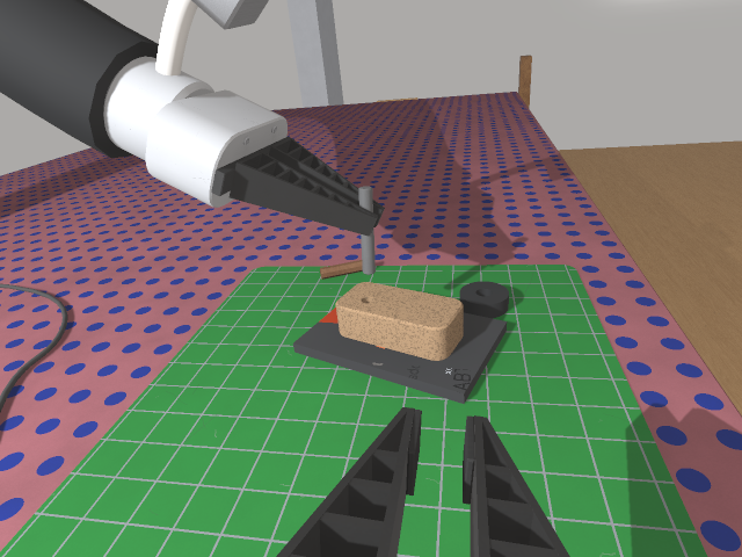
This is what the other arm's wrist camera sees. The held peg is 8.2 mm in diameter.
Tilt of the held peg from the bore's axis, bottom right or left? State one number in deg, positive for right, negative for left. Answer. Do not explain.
-3
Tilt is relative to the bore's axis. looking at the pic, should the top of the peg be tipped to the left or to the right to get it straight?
left
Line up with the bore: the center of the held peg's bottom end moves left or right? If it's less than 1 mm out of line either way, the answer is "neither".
left
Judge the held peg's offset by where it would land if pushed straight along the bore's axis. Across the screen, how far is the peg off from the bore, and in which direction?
3 mm to the right
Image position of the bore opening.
(367, 299)
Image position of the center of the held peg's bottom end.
(369, 272)
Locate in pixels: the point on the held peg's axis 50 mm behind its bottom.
(365, 195)
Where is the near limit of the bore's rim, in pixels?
(368, 303)
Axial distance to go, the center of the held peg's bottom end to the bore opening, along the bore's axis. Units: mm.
18 mm
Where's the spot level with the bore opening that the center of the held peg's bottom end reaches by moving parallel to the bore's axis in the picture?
(371, 297)
